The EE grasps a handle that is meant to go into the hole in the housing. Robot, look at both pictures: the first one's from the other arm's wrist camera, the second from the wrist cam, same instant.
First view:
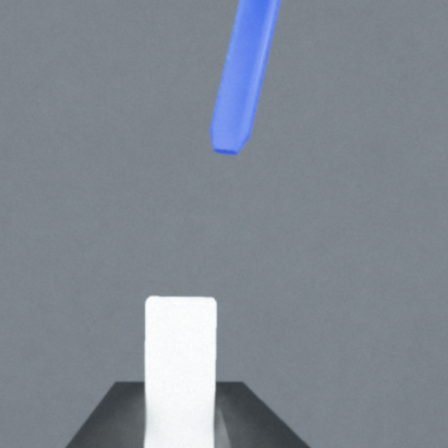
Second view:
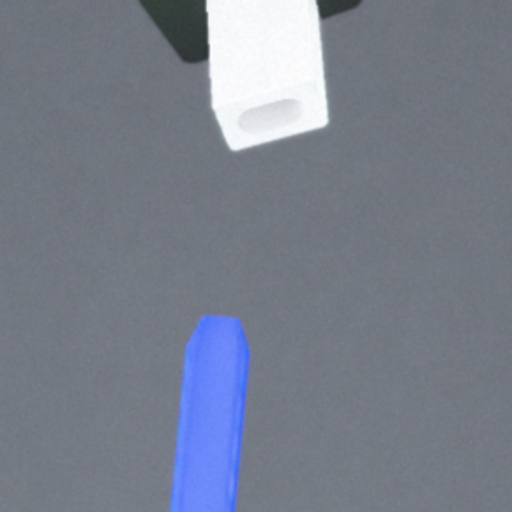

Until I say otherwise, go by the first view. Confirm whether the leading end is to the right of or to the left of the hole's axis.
right

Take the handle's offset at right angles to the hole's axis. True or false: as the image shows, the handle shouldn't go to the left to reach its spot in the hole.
False

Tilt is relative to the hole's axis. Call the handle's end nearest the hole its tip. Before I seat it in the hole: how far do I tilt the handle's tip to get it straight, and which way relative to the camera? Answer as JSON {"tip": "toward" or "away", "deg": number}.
{"tip": "away", "deg": 13}

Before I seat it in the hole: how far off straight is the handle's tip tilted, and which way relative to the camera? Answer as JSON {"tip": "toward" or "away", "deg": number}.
{"tip": "toward", "deg": 13}

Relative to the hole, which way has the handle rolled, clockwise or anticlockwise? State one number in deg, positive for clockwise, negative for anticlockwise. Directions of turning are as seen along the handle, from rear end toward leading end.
18

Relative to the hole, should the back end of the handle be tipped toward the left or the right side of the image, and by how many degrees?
Toward the left side, 12 degrees
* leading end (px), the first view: [225, 151]
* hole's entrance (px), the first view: [181, 299]
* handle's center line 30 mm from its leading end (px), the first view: [256, 16]
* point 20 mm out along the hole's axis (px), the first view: [182, 202]
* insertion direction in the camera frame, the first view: [-0.01, 1.00, 0.09]
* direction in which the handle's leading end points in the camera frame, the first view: [-0.23, 0.97, -0.12]
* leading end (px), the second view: [220, 319]
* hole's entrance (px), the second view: [270, 116]
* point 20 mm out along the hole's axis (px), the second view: [279, 238]
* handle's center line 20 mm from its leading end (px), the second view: [206, 468]
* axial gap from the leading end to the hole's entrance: 30.3 mm
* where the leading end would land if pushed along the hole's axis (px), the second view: [211, 133]
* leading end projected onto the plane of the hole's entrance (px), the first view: [222, 299]

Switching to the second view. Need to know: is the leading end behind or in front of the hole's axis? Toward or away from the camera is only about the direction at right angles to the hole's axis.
behind

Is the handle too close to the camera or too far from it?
Too far

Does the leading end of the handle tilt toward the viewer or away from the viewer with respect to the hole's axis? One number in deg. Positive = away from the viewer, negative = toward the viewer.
-16

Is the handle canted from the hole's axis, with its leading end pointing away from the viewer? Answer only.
no
